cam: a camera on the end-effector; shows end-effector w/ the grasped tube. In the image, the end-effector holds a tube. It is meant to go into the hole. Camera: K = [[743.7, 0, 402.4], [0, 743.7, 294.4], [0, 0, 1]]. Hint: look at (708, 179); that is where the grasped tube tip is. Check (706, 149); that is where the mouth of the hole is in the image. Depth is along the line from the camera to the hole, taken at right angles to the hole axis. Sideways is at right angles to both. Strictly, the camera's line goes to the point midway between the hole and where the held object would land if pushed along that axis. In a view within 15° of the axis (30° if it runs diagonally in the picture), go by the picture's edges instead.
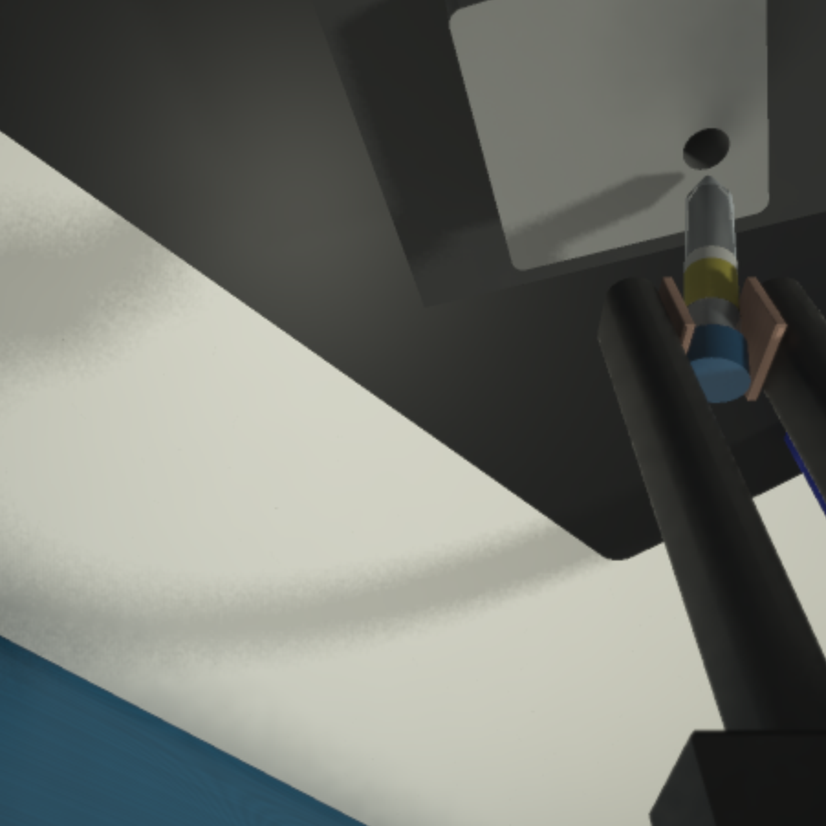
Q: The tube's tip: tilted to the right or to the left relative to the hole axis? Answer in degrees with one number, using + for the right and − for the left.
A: +17
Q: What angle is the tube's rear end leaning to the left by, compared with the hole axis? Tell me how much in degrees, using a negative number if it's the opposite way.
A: +17
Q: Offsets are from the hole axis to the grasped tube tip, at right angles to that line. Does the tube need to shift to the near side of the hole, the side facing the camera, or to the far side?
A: near
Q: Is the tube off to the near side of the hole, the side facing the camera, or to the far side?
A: far
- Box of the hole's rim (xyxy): [682, 128, 729, 169]
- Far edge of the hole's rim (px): (716, 164)
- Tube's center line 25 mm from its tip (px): (709, 239)
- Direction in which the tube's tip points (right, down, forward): [0.27, -0.68, 0.69]
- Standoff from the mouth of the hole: 7 mm
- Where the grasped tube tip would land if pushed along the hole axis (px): (699, 167)
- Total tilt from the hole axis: 17 deg
